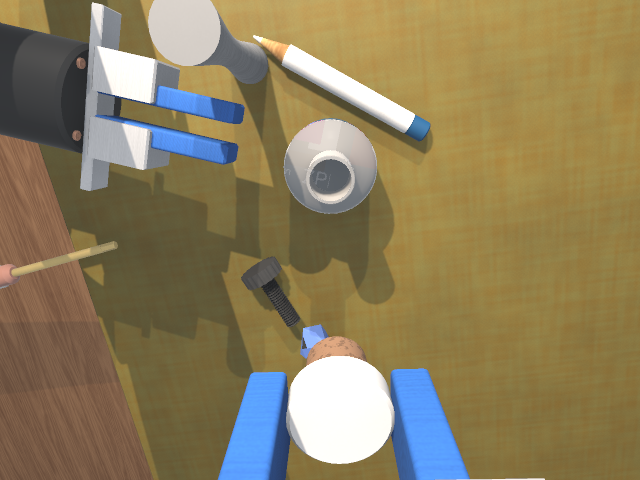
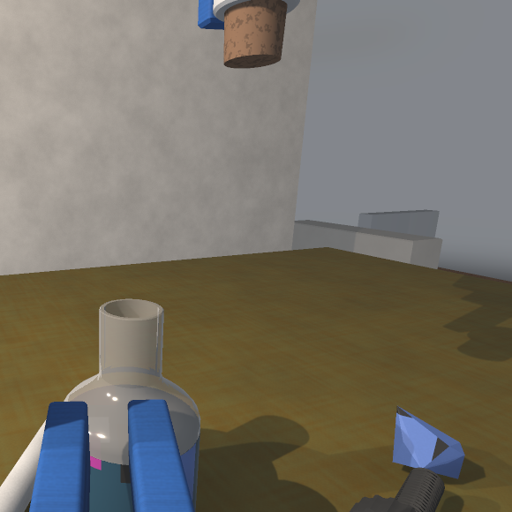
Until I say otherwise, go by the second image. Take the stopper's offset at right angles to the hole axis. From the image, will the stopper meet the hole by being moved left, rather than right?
Yes
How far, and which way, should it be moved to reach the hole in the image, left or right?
38.7 mm left
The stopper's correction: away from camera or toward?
Toward the camera.
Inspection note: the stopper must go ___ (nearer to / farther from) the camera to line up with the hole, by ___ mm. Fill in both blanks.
Nearer to, 19.6 mm
